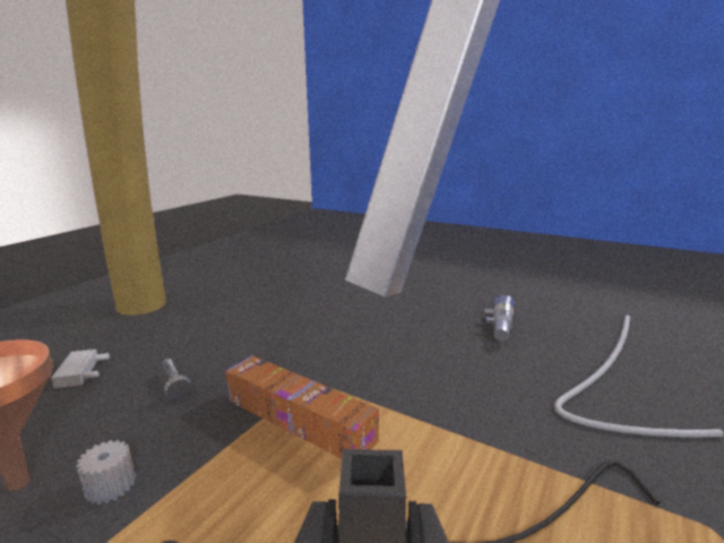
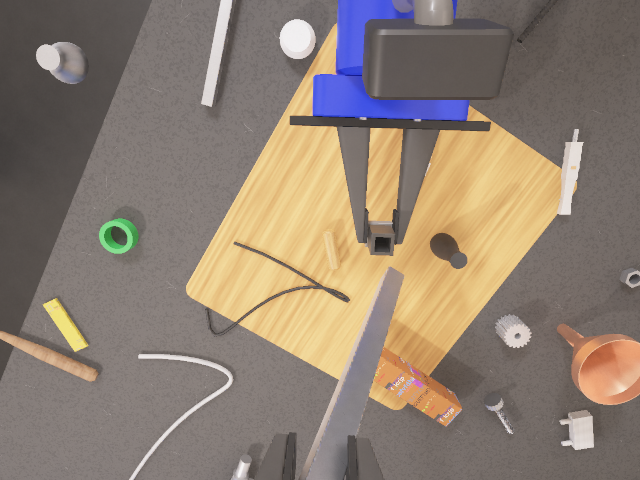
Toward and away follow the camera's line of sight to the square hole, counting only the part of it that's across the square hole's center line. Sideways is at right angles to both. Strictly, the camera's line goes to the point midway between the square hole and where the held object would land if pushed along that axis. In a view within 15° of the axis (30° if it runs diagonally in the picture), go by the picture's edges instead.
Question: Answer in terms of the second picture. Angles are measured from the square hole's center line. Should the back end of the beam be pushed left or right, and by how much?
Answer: Right, 18°

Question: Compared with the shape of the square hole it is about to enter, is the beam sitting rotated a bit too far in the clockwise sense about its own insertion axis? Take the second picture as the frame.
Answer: Yes

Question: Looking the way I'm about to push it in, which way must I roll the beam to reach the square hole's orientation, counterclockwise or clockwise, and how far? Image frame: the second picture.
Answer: Counterclockwise, 26°.

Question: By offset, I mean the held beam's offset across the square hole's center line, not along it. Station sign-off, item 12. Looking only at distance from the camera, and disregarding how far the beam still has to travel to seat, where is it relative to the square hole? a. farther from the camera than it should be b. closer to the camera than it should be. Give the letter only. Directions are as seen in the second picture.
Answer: a

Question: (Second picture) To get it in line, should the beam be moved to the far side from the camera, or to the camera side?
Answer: To the camera side, 3.5 mm.

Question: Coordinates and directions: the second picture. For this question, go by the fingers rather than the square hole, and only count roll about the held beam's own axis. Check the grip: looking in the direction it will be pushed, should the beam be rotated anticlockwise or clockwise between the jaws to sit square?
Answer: It should be rotated anticlockwise between the jaws.

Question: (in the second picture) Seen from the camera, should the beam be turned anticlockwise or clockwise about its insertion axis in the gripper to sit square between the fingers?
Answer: Anticlockwise

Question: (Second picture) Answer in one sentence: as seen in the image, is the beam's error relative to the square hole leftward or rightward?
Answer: Its error is leftward.

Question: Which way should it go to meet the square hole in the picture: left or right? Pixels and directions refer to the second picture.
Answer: Right

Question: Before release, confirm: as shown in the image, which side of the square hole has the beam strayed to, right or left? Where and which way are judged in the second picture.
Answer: Left
